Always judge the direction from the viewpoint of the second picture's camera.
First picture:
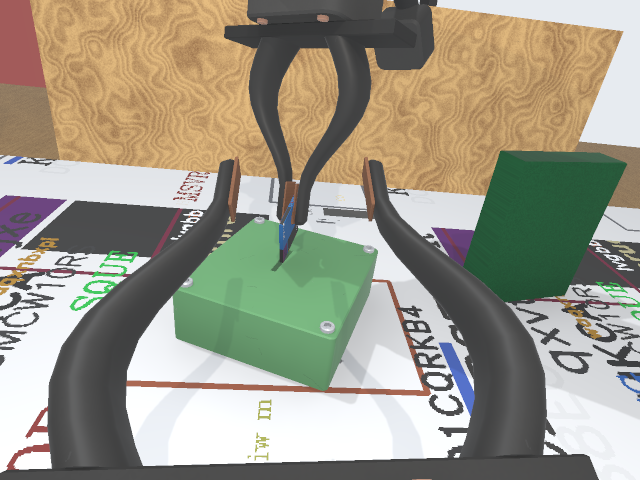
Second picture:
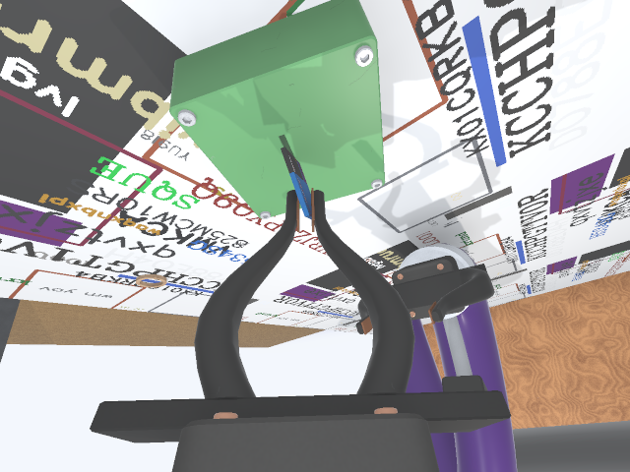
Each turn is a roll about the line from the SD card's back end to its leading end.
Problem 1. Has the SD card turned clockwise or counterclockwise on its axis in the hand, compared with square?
Counterclockwise
